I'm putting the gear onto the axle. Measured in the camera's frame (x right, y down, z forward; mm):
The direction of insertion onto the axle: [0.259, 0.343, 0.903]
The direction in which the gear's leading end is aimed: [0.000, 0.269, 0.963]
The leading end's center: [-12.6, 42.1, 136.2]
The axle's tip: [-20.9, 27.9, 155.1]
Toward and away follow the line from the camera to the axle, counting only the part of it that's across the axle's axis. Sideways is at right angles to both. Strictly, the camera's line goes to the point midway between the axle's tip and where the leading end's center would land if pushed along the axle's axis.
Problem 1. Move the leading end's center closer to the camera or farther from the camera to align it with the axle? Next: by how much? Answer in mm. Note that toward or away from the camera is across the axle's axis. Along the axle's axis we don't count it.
17 mm farther

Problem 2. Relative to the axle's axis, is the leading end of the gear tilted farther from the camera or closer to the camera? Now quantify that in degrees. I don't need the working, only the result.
16° farther

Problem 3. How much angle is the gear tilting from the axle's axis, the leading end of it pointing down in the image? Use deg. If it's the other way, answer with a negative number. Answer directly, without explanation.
0

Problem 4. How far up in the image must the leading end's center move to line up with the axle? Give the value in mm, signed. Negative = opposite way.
15
